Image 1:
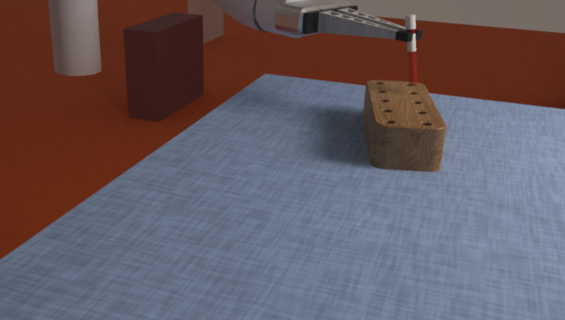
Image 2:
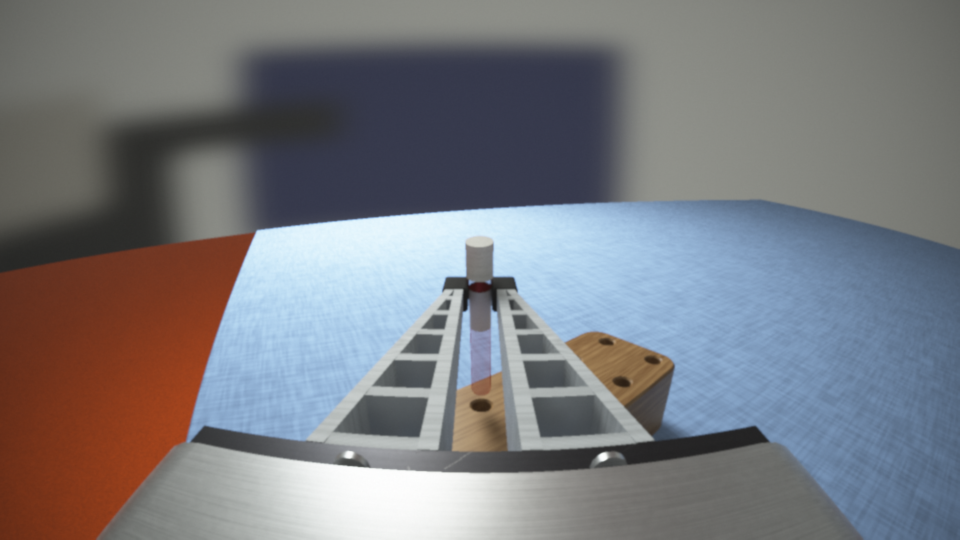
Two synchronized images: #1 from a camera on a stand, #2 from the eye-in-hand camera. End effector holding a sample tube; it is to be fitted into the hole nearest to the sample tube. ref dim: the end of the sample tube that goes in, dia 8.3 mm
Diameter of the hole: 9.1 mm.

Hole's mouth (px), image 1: [412, 93]
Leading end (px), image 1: [413, 85]
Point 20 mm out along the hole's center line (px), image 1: [414, 74]
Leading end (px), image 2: [481, 389]
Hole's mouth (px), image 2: [481, 405]
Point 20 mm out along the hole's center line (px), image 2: [481, 366]
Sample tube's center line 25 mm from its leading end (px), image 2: [480, 345]
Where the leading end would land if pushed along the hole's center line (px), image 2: [481, 405]
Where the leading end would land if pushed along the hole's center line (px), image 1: [412, 93]

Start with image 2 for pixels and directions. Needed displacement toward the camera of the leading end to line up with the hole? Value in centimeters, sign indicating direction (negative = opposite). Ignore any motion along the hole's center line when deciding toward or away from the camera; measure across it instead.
0.00

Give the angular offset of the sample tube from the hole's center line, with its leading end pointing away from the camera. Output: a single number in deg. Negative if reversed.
11

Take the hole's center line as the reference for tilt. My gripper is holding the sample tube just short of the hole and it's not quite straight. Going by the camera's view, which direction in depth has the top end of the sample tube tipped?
Toward the camera

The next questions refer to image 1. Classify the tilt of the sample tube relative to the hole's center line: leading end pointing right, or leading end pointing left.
Right

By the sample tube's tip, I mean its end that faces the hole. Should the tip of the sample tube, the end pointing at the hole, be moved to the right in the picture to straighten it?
No
